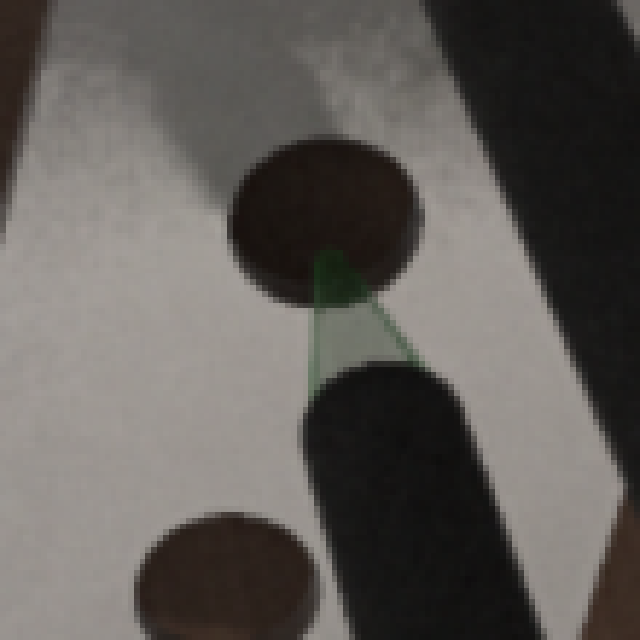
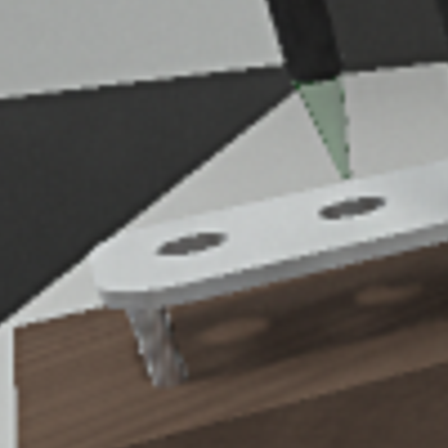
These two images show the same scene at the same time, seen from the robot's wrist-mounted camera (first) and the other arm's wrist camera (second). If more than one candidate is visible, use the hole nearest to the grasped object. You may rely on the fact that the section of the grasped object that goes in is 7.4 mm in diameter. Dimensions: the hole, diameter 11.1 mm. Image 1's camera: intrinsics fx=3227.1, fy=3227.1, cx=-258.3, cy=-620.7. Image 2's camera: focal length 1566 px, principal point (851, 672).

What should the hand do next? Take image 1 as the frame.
It's lined up and straight, so slide it straight in.
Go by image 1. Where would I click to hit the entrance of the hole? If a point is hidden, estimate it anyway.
(325, 224)
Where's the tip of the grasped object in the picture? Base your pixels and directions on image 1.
(329, 259)
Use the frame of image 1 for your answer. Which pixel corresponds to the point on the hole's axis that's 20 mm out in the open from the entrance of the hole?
(392, 435)
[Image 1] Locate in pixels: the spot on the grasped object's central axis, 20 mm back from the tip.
(398, 481)
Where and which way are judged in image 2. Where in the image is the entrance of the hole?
(352, 207)
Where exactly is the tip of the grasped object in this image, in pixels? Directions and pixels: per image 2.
(346, 177)
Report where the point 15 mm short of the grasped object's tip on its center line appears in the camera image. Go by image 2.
(318, 78)
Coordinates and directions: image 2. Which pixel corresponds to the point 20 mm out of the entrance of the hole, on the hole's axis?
(315, 76)
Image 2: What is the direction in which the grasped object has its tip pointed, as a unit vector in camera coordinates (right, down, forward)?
[0.11, 0.84, 0.54]
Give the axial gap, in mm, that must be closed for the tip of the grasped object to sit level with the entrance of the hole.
4.5 mm
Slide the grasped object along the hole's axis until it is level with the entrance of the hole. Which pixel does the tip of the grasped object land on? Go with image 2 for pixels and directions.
(354, 206)
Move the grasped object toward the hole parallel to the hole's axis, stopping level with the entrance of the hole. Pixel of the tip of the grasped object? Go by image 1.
(315, 215)
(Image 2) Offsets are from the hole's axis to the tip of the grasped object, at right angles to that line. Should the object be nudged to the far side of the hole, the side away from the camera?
No
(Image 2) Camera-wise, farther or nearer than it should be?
Farther
